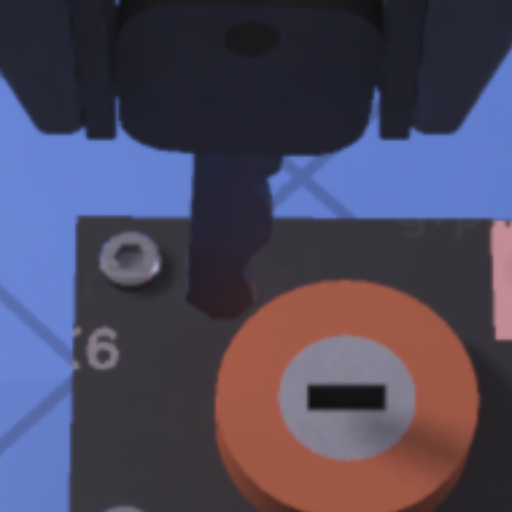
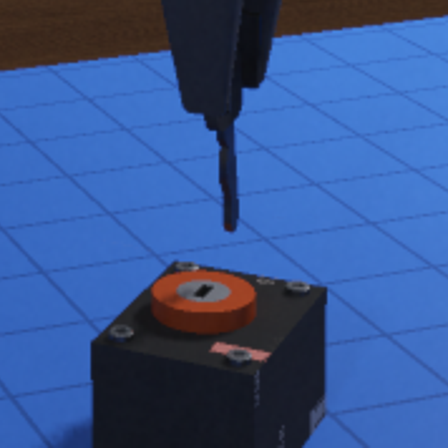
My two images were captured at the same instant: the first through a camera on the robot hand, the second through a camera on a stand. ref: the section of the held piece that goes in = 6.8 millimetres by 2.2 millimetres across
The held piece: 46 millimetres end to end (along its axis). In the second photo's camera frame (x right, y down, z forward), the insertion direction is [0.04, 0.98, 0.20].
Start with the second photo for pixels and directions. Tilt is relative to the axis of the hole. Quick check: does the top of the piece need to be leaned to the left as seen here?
No.
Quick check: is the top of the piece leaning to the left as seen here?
Yes.
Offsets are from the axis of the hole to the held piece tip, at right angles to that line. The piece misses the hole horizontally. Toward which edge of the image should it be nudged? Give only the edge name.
left
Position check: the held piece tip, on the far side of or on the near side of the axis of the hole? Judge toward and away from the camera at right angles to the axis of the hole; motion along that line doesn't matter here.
far side
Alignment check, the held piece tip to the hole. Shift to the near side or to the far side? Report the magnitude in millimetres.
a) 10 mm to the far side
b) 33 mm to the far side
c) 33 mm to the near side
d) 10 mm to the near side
d
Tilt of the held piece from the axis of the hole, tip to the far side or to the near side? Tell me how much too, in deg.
far side, 2°
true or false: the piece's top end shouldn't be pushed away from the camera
false
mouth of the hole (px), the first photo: (347, 397)
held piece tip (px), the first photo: (223, 307)
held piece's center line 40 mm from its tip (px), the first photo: (249, 38)
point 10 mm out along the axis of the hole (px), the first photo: (354, 346)
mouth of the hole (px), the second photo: (203, 291)
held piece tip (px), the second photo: (230, 230)
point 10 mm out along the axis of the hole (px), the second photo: (203, 252)
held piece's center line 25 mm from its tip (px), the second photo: (225, 134)
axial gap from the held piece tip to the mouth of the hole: 12 mm
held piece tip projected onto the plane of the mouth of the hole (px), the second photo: (230, 275)
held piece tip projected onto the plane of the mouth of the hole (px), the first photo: (223, 370)
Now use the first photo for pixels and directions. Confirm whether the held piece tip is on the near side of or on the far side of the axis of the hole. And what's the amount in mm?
far side, 2 mm
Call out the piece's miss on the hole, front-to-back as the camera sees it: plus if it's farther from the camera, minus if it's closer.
+2 mm
